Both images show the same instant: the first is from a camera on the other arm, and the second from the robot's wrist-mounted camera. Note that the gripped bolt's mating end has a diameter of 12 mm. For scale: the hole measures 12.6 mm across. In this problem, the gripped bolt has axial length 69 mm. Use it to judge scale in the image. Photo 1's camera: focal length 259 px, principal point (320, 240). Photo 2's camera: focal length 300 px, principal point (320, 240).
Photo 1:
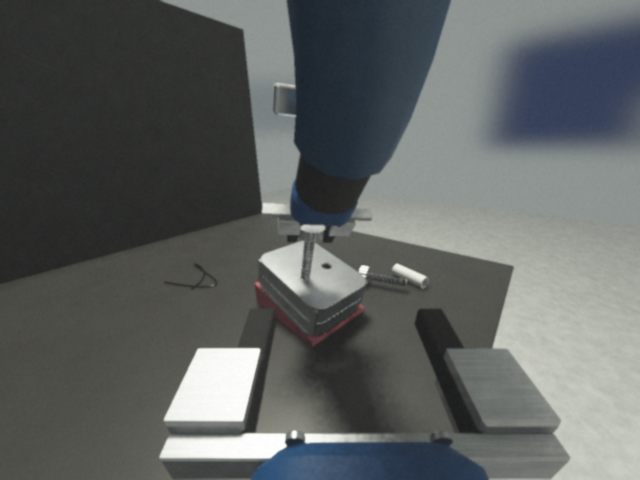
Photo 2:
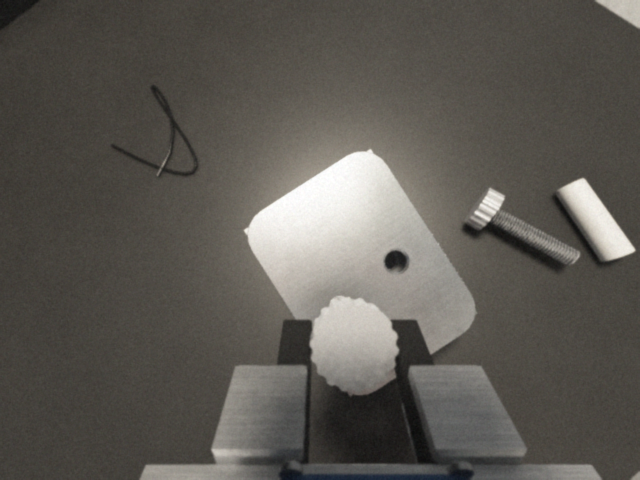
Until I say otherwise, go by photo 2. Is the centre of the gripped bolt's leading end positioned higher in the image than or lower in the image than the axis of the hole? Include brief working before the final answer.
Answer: Tip at (340, 306), hole at (396, 261)
Gap along the axis ≈ 1.0 mm
Pushed straight in, it lands at (339, 306)
Its miss has a component of 44.5 px toward the bottom of the picture
Scale that way ≈ 1.8 px/mm
Offset = 44.5 / 1.8 = 24.7 mm
So: Lower
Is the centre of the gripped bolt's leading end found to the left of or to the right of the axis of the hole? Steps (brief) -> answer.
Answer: Tip at (340, 306), hole at (396, 261)
Gap along the axis ≈ 1.0 mm
Pushed straight in, it lands at (339, 306)
Its miss has a component of 56.6 px to the left
Scale that way ≈ 1.8 px/mm
Offset = 56.6 / 1.8 = 31.4 mm
So: Left
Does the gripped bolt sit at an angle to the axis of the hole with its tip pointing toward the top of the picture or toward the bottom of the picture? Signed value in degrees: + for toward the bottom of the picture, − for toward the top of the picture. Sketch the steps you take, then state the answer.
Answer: Tip at (340, 306)
50 mm back along its center line: (348, 331)
If it were straight, that would be at (348, 331)
The difference has a component of 0.0 px toward the bottom of the picture
At about 2.62 px/mm, that's 0.0 / 2.62 = 0.0 mm
Its tail end leans asin(0.0 / 50) = 0° that way
So: 0
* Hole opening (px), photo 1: (326, 265)
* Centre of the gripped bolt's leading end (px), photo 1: (304, 277)
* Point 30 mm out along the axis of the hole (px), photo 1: (330, 246)
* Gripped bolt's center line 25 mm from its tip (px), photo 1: (307, 260)
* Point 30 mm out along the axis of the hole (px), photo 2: (412, 264)
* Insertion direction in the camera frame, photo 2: [0.00, 0.03, 1.00]
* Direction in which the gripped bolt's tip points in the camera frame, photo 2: [0.00, 0.03, 1.00]
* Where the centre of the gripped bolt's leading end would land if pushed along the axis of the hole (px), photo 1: (304, 278)
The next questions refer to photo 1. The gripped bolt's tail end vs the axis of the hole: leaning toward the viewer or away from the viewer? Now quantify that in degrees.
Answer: 0 deg
